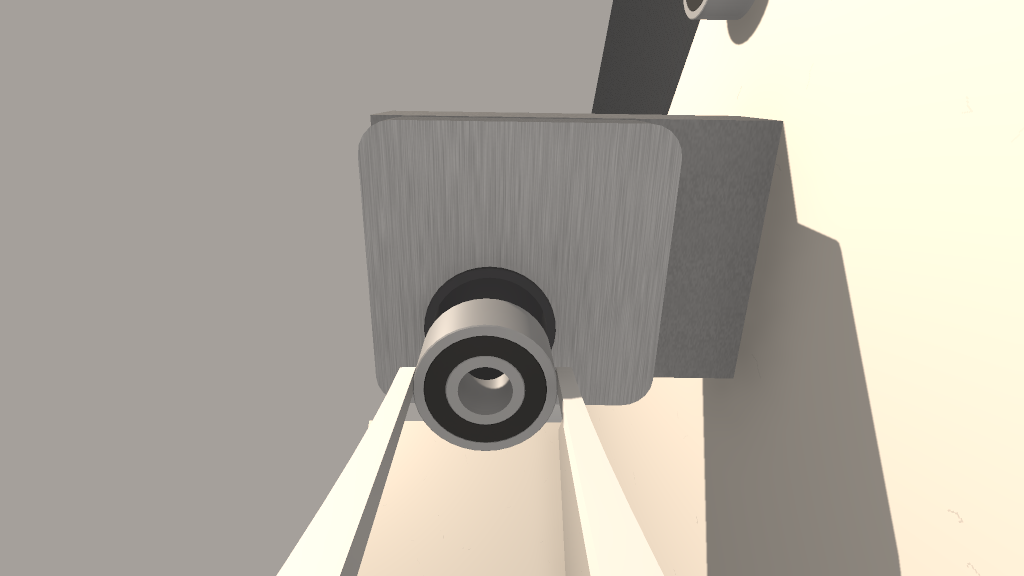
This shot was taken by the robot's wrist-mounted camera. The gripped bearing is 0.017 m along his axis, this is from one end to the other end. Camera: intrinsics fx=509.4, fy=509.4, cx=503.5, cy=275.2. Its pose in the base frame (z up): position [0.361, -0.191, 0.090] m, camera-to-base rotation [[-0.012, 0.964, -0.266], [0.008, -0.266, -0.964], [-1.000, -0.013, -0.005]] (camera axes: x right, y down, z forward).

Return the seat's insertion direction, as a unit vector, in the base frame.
[-0.58, -0.81, 0.00]
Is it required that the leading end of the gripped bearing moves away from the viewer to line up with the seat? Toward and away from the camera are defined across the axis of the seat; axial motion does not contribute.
yes
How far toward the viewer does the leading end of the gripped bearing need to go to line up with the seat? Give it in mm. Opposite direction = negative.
-2.3
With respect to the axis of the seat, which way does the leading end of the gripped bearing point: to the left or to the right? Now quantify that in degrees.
left, 1 deg
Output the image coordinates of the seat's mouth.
(489, 331)
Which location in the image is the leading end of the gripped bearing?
(486, 358)
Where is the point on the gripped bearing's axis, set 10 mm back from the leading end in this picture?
(485, 376)
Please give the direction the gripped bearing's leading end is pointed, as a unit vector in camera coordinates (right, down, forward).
[-0.01, -0.33, 0.94]
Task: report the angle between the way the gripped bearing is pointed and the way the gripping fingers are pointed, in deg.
2 deg
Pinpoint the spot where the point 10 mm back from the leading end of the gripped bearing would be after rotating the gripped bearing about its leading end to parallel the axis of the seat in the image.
(485, 377)
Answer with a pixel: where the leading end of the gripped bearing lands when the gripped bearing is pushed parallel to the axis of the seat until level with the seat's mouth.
(488, 324)
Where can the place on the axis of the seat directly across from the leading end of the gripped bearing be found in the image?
(487, 365)
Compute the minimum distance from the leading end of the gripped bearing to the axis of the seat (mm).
2.3 mm
